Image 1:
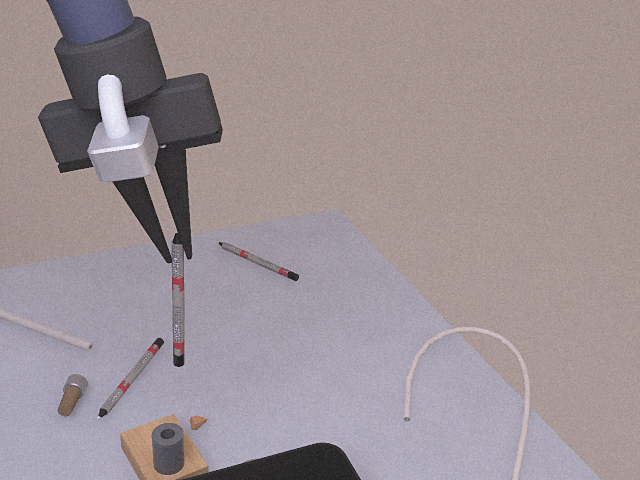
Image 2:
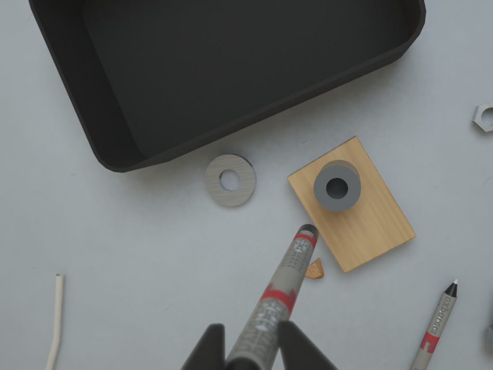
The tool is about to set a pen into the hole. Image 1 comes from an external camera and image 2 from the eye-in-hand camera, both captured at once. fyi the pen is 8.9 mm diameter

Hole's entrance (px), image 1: [167, 433]
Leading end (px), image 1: [178, 364]
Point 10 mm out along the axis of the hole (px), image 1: [167, 424]
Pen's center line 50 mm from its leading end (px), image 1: [178, 313]
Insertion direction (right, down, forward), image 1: [-0.07, 0.85, 0.52]
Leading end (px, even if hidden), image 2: [308, 233]
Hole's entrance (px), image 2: [337, 188]
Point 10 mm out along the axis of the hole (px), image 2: [336, 191]
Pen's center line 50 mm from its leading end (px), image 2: [291, 271]
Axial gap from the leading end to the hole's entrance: 66.4 mm
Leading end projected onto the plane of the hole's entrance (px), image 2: [319, 205]
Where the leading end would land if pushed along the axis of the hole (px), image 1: [181, 426]
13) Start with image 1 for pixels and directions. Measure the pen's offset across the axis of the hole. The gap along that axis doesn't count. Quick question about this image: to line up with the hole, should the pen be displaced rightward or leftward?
It should be displaced leftward.
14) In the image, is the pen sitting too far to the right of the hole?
Yes
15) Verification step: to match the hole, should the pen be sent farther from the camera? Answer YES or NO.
NO
